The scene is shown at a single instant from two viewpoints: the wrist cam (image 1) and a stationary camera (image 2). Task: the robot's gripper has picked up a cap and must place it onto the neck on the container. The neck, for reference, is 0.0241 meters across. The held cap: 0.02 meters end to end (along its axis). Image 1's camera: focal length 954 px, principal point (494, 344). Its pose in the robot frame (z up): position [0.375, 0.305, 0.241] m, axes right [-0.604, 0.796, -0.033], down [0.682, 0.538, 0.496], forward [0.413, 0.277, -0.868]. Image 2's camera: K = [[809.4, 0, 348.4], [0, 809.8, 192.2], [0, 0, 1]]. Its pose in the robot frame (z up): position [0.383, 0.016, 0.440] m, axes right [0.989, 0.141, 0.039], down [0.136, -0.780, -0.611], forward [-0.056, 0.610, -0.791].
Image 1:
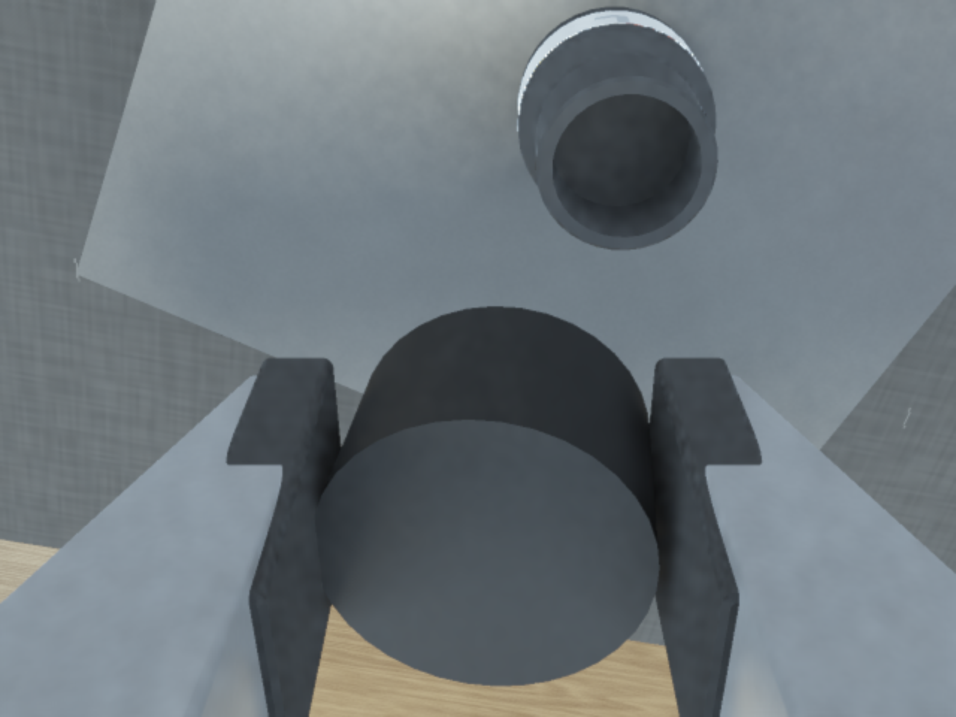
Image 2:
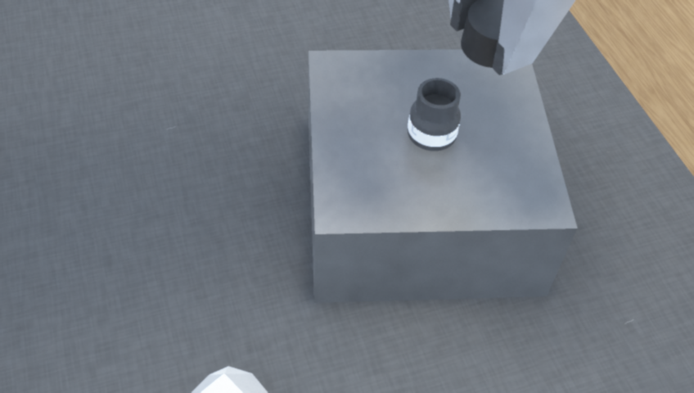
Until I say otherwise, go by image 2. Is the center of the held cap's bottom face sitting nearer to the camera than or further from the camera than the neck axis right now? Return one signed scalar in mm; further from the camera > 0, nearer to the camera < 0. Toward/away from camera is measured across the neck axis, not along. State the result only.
-1.4

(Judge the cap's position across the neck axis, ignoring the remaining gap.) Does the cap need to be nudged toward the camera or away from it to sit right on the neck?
Away from it

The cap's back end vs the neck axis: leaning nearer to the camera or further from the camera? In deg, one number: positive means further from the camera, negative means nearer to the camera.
-3

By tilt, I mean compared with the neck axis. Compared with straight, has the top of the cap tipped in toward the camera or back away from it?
It has tipped 3 degrees in toward the camera.
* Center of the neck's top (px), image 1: (626, 168)
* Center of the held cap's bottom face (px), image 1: (504, 433)
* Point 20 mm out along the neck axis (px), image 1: (642, 227)
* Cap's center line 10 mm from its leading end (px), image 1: (494, 493)
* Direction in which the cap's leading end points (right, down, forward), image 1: [0.10, -0.49, 0.86]
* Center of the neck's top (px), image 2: (439, 92)
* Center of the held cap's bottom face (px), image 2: (489, 46)
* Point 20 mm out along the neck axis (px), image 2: (444, 66)
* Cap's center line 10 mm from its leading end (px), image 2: (493, 32)
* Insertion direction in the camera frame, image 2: [-0.04, 0.61, 0.79]
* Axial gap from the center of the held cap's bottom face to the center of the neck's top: 40.2 mm
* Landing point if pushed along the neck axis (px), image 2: (476, 101)
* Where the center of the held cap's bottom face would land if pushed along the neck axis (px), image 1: (510, 268)

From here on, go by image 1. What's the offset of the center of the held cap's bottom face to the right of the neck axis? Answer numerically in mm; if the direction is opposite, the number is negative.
-16.9

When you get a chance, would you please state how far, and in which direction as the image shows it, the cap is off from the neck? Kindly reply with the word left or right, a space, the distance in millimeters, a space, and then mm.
left 16.9 mm
